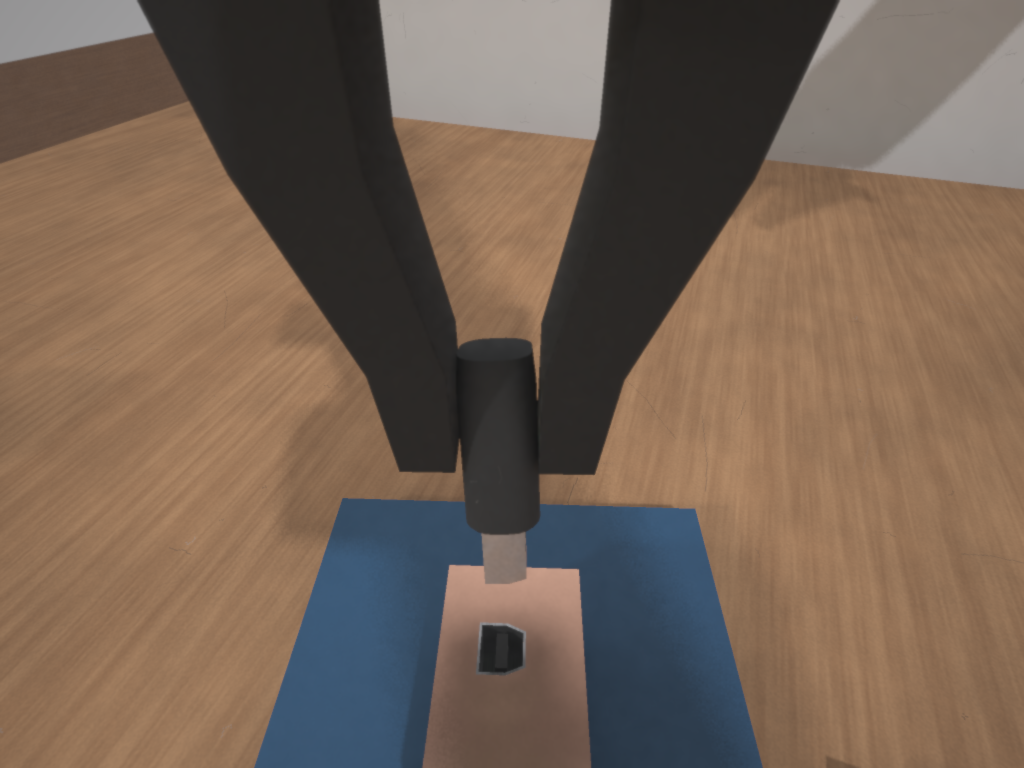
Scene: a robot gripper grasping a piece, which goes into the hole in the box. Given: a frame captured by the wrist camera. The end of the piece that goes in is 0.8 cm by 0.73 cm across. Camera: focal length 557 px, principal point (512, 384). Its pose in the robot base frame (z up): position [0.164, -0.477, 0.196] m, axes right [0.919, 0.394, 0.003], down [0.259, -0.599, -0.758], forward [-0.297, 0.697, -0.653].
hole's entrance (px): (501, 648)
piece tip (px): (506, 569)
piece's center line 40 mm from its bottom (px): (495, 360)
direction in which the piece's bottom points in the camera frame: [0.04, 0.94, 0.34]
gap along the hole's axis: 14.7 mm
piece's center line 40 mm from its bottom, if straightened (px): (505, 409)
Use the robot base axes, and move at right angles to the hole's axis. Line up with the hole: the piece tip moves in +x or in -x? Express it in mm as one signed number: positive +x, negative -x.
+2.2
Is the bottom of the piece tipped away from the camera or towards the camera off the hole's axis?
towards
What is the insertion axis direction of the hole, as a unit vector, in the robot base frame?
[0.00, 0.00, -1.00]
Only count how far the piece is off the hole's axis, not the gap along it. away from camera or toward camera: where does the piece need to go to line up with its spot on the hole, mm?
toward camera, 7.6 mm
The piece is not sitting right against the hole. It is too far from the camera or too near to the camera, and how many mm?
Too far from the camera, by 7.6 mm.
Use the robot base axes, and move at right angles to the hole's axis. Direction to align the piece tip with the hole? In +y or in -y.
-y
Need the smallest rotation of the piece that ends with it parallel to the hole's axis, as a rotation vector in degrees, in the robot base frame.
[18, 10, 0]
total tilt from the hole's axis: 21°
